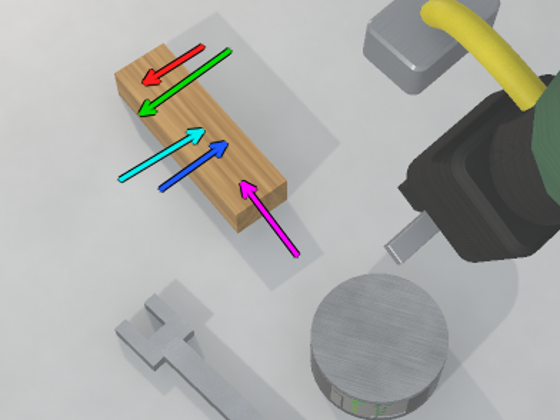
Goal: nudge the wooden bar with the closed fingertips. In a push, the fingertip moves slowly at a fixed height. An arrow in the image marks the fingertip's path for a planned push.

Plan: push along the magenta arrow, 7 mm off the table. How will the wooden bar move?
It slides along with almost no turn.
